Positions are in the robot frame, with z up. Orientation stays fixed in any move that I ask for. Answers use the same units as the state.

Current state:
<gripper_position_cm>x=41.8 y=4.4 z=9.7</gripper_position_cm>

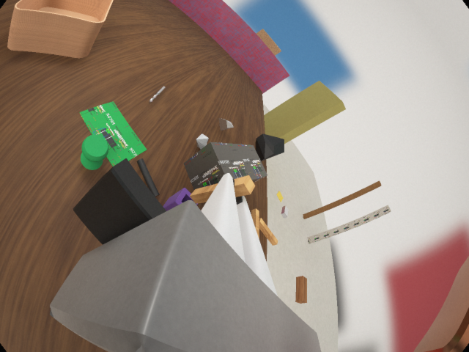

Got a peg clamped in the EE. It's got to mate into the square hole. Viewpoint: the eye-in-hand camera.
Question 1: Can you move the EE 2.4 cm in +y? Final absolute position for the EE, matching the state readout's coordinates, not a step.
x=41.8 y=6.8 z=9.7
